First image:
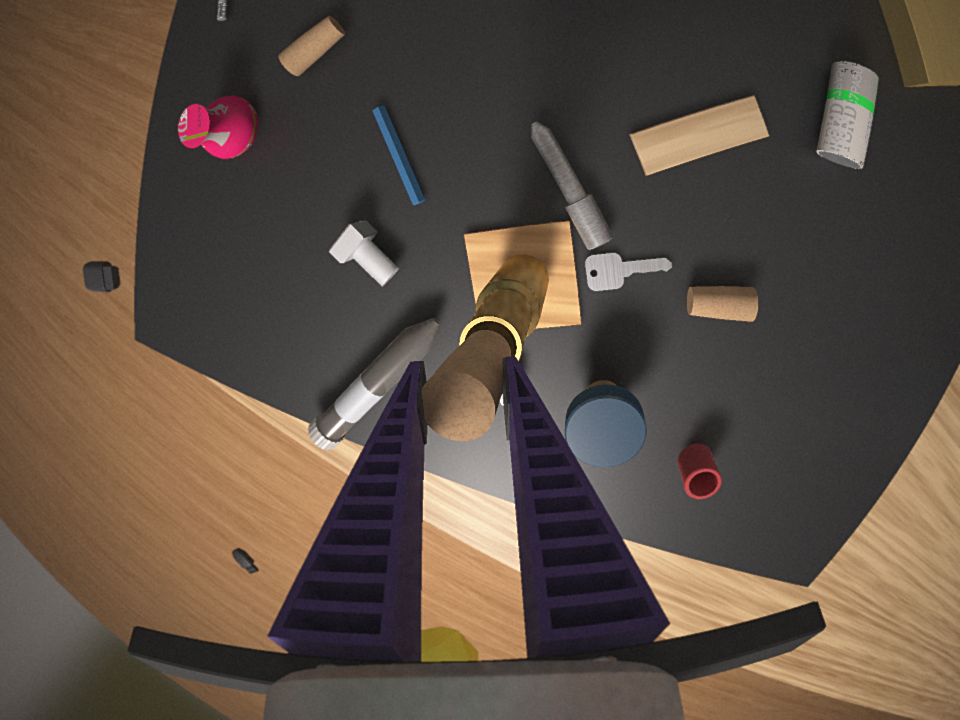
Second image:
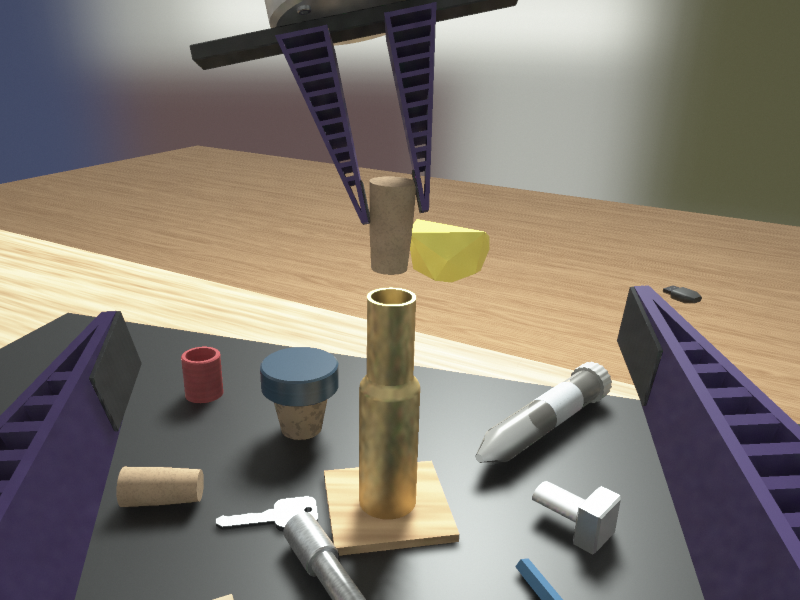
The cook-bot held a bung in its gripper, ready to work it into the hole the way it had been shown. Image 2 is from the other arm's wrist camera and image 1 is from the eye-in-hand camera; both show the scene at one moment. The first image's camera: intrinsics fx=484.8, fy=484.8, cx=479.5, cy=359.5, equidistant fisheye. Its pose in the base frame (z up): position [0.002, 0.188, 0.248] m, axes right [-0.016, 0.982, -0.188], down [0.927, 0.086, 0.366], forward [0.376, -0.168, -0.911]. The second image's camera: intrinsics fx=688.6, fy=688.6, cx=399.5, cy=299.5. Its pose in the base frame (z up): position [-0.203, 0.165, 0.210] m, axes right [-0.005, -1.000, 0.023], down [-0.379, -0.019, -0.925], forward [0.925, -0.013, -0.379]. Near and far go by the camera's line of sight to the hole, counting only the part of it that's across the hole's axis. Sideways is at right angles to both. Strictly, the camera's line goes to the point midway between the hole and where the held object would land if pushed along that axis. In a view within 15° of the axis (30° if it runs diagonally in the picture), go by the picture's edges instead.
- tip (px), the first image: (486, 353)
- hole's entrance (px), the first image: (490, 346)
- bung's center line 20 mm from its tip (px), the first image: (471, 381)
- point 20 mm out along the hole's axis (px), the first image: (478, 370)
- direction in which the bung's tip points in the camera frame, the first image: [0.21, -0.37, 0.91]
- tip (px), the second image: (389, 268)
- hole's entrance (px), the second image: (391, 296)
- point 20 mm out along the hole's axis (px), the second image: (392, 249)
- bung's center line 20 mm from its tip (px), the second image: (391, 219)
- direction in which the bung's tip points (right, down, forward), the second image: [-0.05, 0.93, 0.38]
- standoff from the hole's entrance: 13.0 mm
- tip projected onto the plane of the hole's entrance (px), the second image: (388, 299)
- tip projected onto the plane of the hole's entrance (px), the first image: (494, 338)

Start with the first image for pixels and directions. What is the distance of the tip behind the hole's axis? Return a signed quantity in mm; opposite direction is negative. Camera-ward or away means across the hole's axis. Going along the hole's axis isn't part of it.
-2.9

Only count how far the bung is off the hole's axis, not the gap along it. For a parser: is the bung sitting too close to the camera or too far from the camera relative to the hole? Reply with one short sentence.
It is too close to the camera.

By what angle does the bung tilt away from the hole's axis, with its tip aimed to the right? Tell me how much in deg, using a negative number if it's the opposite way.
1.2

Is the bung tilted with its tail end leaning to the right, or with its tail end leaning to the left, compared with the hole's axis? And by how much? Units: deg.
1.2 degrees left

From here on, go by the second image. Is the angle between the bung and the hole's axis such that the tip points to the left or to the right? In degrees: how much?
1.4 degrees left
